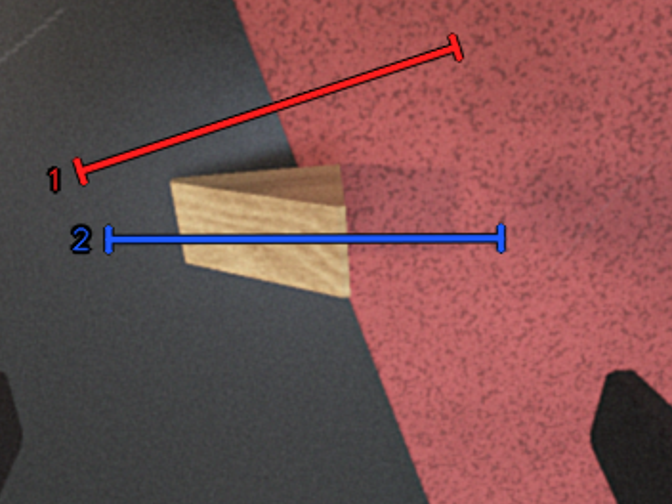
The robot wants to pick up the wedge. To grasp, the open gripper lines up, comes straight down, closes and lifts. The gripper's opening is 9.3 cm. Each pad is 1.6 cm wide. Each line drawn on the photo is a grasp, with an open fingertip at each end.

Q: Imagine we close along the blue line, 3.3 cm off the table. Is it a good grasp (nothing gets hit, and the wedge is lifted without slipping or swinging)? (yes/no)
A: no
